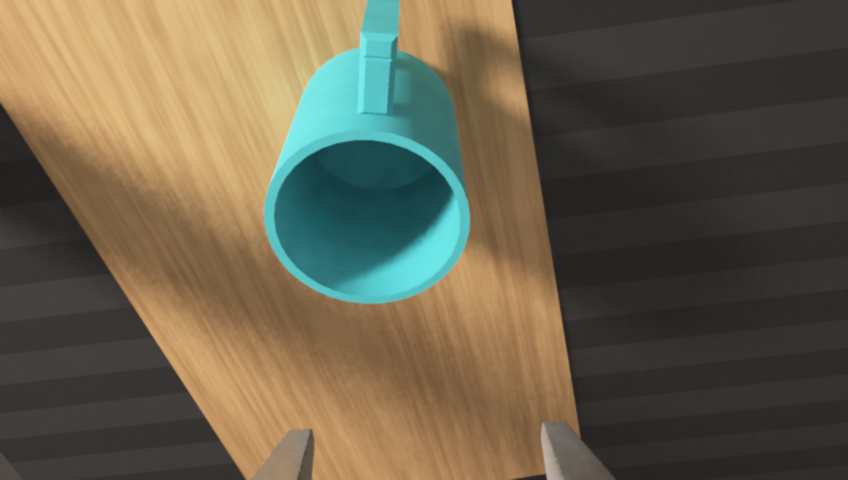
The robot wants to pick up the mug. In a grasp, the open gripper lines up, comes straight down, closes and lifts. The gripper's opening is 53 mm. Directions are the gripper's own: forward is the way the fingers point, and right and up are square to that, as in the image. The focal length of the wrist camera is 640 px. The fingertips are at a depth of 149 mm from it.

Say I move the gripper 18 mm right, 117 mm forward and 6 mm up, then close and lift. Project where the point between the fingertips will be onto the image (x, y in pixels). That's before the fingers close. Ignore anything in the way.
(466, 170)

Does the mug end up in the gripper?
Yes.

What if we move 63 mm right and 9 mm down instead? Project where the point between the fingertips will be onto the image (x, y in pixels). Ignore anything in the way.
(691, 449)

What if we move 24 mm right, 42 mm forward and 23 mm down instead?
(504, 369)

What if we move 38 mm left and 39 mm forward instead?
(289, 324)
